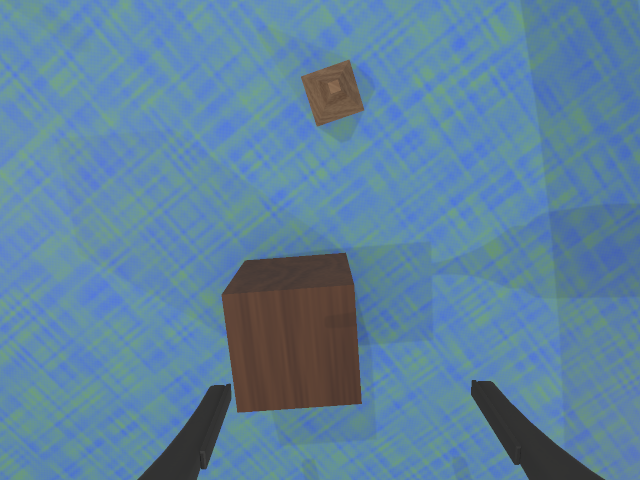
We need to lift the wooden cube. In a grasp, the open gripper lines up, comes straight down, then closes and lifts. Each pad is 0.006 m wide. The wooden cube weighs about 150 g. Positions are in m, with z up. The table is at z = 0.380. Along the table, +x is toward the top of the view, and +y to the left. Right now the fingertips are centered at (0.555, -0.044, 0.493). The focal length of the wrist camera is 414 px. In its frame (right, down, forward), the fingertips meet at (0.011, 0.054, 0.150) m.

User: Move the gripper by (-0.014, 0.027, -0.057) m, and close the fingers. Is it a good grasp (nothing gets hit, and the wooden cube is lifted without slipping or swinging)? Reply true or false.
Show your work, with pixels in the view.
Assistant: Open fingertips: (203, 351) and (375, 348)
Their height above the table: 0.056 m
Way in: clear.
The fingers overlap it by 0.007 m from their tips.
Width at the pads: 0.063 m
Once gripped, the pads press on it head-on.
Weight: about 150 g
Center of mass: (297, 324), 0.003 m horizontally from the middle of where it's gripped
The pads can hold that.
Answer: true

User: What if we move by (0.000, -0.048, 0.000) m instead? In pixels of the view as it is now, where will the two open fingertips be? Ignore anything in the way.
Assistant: (364, 390) and (604, 386)

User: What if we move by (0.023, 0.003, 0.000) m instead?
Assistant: (221, 332) and (468, 328)
